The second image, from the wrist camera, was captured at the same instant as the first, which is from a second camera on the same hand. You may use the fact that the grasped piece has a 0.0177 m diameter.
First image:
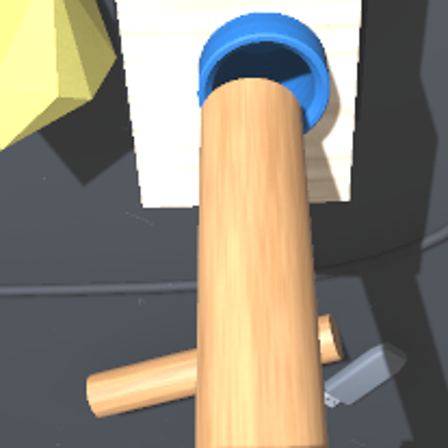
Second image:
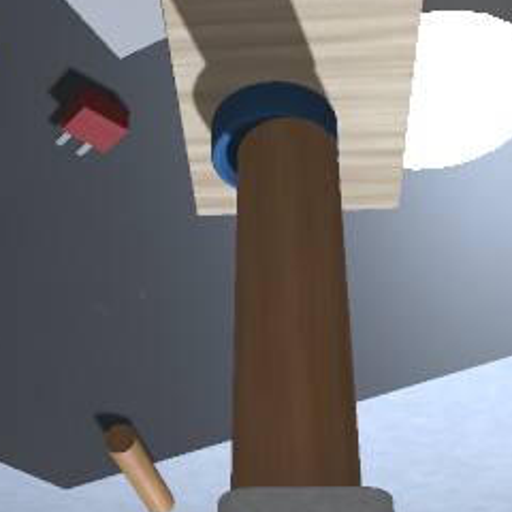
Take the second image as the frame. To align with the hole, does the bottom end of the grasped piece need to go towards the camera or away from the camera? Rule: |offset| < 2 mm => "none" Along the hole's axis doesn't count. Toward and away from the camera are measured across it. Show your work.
The second image: tip at [287, 157], hole at [274, 158]
The first image: tip at [250, 118], hole at [263, 94]
Let g be the gap along the axis, d the offset away from the second image's camera, and s the offset to the right in the second image
s ≈ 2.3 mm
In the second image it looks -0.2 mm out along the axis: 0.76 g + 0.66 d - 0.01 s = -0.2
In the first image it looks 3.9 mm out along the axis: 0.55 g - 0.84 d - 0.03 s = 3.9
Solving: g = 2.5 mm, d = -3.1 mm
So: Away
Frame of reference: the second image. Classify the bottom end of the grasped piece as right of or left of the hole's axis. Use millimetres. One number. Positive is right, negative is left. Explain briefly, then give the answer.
Tip at [287, 157], hole at [274, 158]
Gap along the axis ≈ 2.5 mm
Pushed straight in, it lands at [287, 146]
Its miss has a component of 12.9 px right
Scale that way ≈ 5.59 px/mm
Offset = 12.9 / 5.59 = 2.3 mm
So: +2.3
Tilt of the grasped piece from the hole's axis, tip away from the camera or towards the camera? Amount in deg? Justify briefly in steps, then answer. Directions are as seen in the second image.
Tip at [287, 157]
50 mm back along its center line: [293, 391]
If it were straight, that would be at [295, 413]
The difference has a component of 19.3 px towards the camera
At about 3.05 px/mm, that's 19.3 / 3.05 = 6.3 mm
Its tail end leans asin(6.3 / 50) = 7° that way, so its tip points away from the camera
So: 7° away
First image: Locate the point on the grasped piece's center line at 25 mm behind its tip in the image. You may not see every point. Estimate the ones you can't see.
[254, 225]
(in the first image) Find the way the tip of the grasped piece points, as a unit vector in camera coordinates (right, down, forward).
[0.00, -0.79, 0.61]
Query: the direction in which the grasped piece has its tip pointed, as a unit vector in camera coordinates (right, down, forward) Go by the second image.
[0.00, -0.79, 0.61]
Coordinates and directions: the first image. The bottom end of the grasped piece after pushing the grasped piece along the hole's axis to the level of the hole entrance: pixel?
[250, 110]
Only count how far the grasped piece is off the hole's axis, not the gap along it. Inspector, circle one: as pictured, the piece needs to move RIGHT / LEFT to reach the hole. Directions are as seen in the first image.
Right
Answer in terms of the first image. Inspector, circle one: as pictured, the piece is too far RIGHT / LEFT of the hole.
Left
